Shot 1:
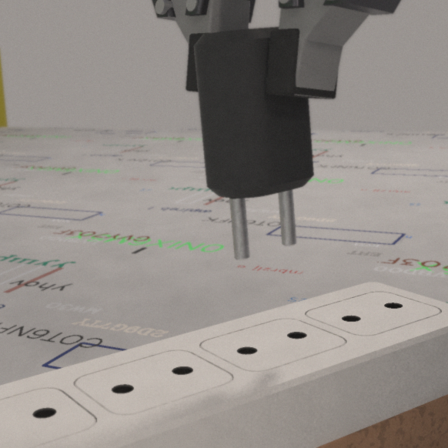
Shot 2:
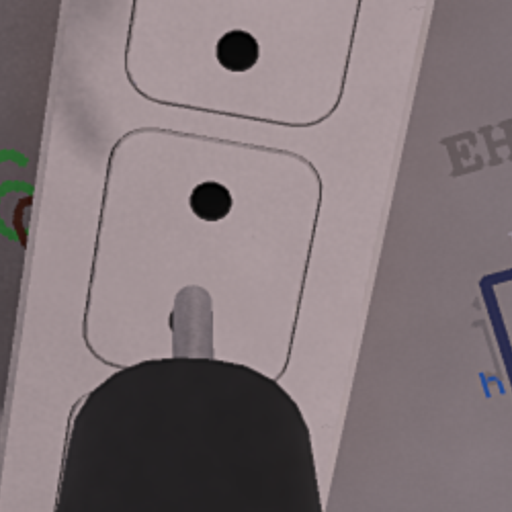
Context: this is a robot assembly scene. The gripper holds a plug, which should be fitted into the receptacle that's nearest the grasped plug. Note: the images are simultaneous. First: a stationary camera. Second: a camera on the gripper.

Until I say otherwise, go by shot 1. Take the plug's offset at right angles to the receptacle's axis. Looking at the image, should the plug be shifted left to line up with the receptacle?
No
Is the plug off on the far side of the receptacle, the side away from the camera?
No
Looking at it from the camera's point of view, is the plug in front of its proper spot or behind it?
front
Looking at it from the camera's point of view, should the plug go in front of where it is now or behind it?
behind
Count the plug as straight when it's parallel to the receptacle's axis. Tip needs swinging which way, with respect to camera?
Away from the camera.
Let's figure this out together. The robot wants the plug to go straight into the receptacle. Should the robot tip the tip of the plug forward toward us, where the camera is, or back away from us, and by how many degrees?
Back away from us, 1.9 degrees.
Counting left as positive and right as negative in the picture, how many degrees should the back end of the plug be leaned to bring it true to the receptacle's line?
-2.7°
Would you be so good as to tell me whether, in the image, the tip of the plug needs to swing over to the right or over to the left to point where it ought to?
It needs to swing 2.7° over to the left.
